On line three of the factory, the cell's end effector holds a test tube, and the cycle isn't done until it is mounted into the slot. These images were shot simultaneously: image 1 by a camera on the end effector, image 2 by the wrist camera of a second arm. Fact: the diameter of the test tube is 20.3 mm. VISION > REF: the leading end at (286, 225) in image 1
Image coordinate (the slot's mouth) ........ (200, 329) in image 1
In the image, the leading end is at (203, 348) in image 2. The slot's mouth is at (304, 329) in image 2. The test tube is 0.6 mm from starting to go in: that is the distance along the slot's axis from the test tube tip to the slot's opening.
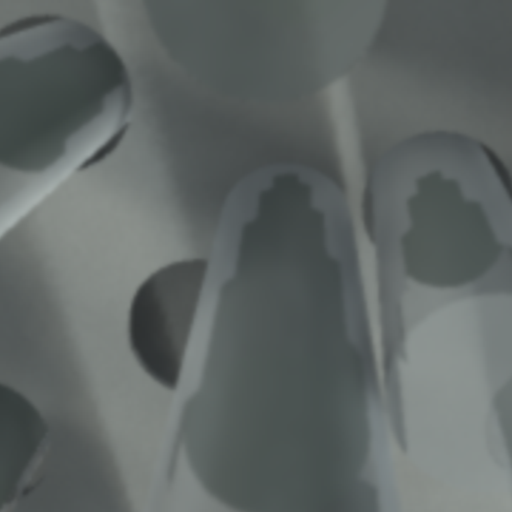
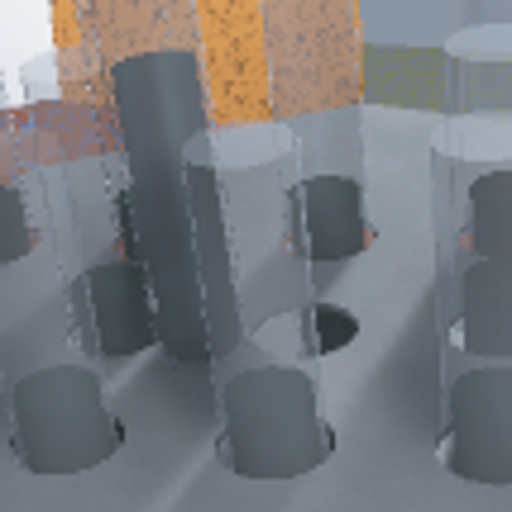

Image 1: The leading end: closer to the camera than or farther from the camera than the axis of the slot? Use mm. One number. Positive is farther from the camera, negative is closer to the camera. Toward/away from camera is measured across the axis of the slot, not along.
-21.1

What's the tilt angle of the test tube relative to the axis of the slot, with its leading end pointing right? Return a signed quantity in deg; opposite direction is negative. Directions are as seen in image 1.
-3
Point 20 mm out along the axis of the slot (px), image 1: (179, 384)
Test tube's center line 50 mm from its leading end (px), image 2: (165, 136)
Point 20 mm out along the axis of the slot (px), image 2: (296, 249)
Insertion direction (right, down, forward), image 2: [0.13, 0.85, 0.51]
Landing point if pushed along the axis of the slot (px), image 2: (204, 350)
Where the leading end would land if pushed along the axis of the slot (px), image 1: (286, 224)
